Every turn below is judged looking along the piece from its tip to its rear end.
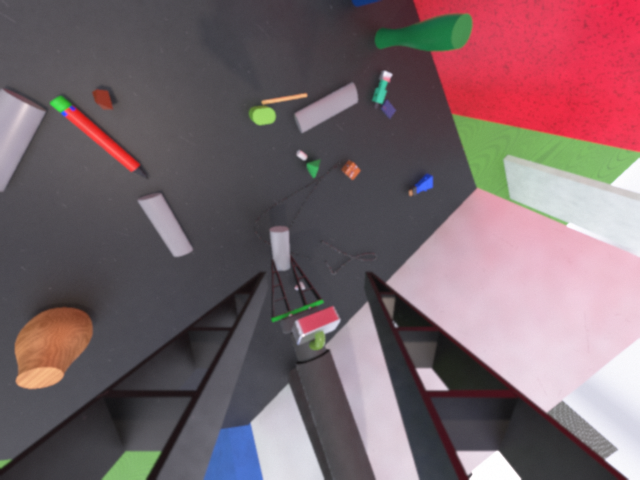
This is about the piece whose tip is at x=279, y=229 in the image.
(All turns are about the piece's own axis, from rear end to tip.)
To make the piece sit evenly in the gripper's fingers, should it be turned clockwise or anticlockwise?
Anticlockwise
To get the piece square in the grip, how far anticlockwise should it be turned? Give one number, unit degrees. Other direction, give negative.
19
